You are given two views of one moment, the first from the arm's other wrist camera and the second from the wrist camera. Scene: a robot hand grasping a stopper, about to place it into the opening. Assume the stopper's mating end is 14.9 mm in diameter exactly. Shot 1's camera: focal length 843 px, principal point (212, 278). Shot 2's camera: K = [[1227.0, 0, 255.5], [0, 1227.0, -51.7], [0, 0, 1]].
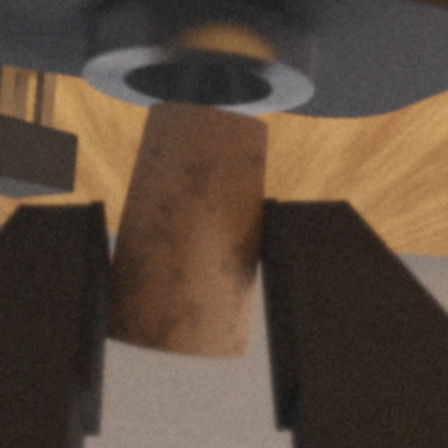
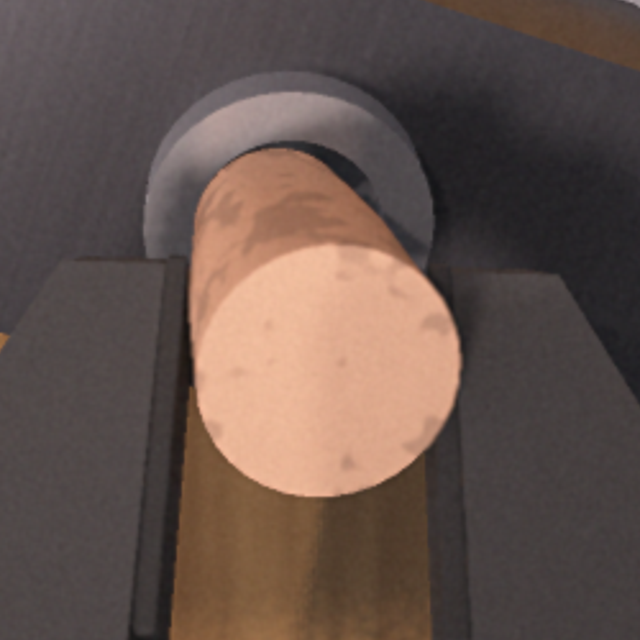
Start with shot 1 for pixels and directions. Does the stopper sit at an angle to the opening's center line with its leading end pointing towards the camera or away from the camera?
towards
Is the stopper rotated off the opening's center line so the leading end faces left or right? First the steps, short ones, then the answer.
Leading end at (209, 115)
20 mm back along its center line: (178, 305)
If it were straight, that would be at (195, 308)
The difference has a component of 17.4 px left
At about 9.67 px/mm, that's 17.4 / 9.67 = 1.8 mm
Its rear end leans asin(1.8 / 20) = 5° that way, so its leading end points right
Answer: right
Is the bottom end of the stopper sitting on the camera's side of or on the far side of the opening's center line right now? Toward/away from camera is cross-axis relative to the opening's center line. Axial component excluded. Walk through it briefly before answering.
Shot 1: leading end at (209, 115), opening at (198, 86)
Shot 2: leading end at (274, 225), opening at (289, 228)
Let g be the gap along the axis, d the offset away from shot 1's camera, and s the offset to the right in shot 1
s ≈ 1.3 mm
In shot 1 it looks 2.9 mm out along the axis: 0.96 g + 0.28 d = 2.9
In shot 2 it looks -0.4 mm out along the axis: 0.46 g - 0.88 d - 0.11 s = -0.4
Solving: g = 2.5 mm, d = 1.6 mm
Answer: far side
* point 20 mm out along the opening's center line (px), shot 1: (184, 281)
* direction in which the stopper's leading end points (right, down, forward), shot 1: [0.16, -0.99, -0.05]
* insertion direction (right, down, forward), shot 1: [0.07, -1.00, 0.06]
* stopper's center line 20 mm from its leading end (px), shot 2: (317, 342)
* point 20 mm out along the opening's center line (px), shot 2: (307, 373)
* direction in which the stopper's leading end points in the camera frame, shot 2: [-0.12, -0.14, 0.98]
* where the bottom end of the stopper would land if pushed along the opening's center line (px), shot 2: (272, 210)
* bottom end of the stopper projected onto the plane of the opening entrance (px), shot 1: (211, 91)
